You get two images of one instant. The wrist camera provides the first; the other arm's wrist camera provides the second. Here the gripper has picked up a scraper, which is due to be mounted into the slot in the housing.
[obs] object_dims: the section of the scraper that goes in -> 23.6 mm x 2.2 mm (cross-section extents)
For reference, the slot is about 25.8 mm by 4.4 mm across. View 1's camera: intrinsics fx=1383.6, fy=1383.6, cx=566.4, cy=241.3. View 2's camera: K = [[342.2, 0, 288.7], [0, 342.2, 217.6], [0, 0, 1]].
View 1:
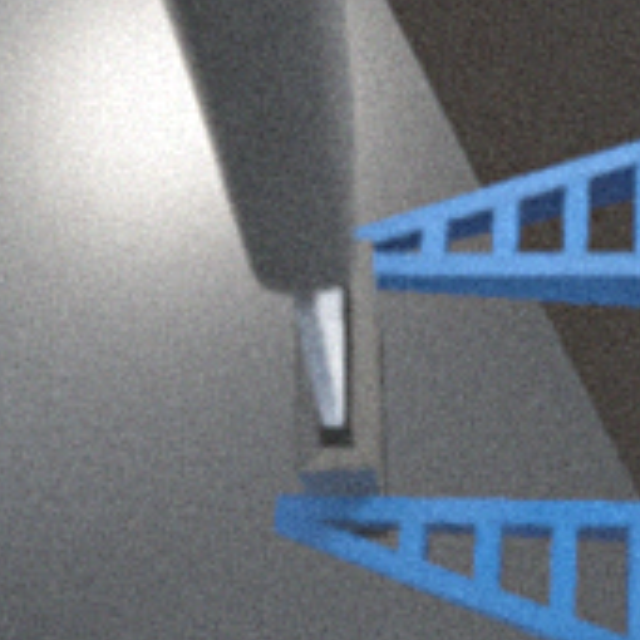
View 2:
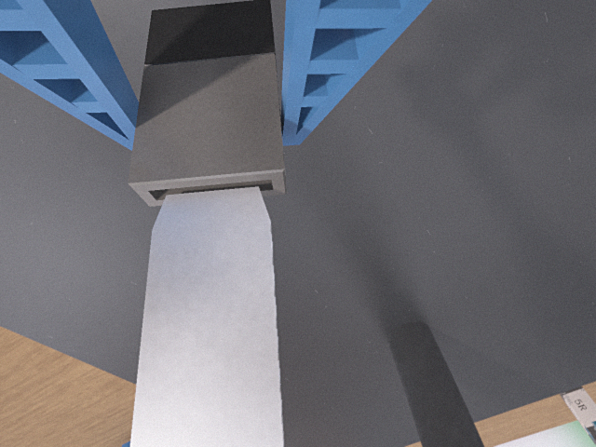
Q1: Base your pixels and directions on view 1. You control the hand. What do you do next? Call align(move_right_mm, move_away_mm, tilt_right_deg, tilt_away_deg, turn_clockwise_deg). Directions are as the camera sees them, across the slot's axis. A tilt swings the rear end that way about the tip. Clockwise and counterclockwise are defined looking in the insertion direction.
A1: align(-0.2, 0.3, 0, 0, 0)
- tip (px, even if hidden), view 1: (336, 351)
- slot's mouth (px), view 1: (334, 351)
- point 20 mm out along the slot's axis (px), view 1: (324, 302)
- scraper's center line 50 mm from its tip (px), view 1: (307, 203)
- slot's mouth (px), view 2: (212, 190)
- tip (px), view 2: (213, 192)
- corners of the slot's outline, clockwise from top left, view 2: (147, 190), (271, 179), (273, 189), (156, 200)
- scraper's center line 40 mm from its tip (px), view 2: (208, 407)
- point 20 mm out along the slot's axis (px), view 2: (210, 282)
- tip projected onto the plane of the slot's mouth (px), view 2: (213, 189)
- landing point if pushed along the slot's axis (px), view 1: (336, 352)
